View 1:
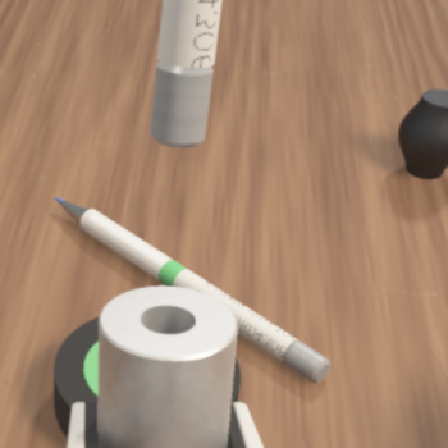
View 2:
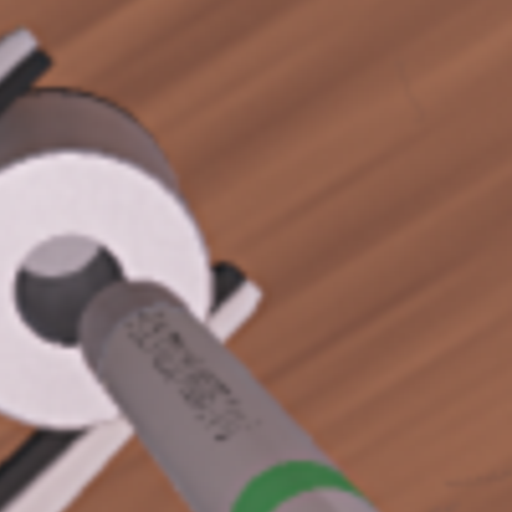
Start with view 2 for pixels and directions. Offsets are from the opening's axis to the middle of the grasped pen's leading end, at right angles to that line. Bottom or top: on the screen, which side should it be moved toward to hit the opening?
bottom

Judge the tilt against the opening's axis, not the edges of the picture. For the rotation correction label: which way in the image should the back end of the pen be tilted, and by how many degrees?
Left, 6°

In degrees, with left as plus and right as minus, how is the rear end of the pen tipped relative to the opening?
-6°

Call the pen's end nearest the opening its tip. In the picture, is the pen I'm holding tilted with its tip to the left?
Yes

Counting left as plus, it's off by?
-3.1 mm

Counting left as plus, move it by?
3.1 mm
